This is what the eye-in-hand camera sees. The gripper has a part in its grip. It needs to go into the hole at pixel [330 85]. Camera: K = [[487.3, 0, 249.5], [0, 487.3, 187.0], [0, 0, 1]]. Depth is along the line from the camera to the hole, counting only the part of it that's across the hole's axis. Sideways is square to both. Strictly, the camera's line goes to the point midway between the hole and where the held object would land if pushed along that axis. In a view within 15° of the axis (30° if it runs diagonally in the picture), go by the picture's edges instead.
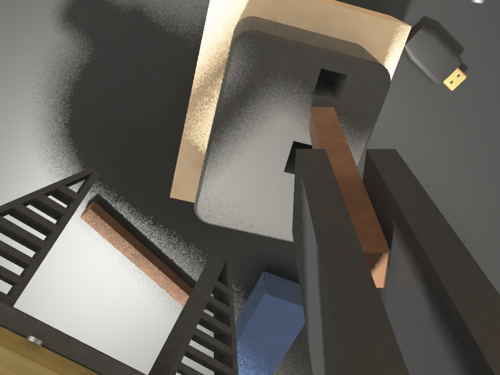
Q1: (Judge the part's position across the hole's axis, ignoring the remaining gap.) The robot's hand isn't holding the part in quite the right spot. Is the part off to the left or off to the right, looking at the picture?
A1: It's off to the left.

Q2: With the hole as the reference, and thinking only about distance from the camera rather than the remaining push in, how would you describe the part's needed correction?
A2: Closer to the camera

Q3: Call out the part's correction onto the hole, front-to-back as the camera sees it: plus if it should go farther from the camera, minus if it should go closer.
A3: -7 mm

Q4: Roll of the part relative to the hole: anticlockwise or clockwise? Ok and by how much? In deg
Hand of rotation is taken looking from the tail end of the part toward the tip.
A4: 14 degrees anticlockwise

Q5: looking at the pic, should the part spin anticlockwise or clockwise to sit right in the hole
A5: clockwise

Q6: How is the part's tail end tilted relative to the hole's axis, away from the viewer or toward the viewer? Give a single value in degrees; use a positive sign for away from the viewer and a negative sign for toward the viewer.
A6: -2

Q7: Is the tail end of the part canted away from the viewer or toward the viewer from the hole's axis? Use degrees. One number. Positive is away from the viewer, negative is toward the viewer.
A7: -2

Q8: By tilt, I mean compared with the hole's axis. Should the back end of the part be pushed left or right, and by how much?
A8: Right, 2°

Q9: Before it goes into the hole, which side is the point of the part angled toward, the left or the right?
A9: It's angled toward the right.

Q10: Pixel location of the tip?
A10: x=320, y=118

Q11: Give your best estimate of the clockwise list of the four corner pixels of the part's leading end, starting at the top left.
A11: x=309, y=106, x=333, y=106, x=331, y=129, x=308, y=129

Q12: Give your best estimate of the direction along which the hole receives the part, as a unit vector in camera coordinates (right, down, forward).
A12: [0.00, -0.45, 0.90]

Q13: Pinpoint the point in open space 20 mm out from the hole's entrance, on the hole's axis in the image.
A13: x=341, y=104

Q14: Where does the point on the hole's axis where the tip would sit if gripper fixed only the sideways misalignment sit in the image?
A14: x=331, y=86
